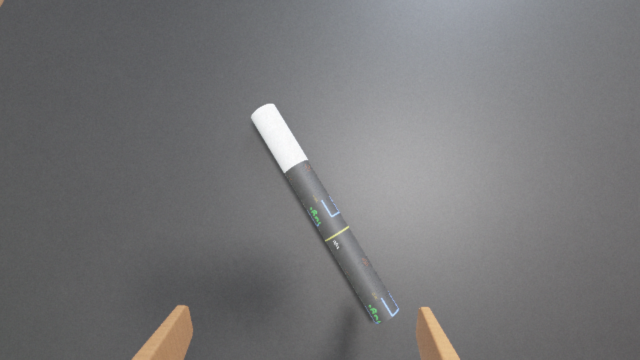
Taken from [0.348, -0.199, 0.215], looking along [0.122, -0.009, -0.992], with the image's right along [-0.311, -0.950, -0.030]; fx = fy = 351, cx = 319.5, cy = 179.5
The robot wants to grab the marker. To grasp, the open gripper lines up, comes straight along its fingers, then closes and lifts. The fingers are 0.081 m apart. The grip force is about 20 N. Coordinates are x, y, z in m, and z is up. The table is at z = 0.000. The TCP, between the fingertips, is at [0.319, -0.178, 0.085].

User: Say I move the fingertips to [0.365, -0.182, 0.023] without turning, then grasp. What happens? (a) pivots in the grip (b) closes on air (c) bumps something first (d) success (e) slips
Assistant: b
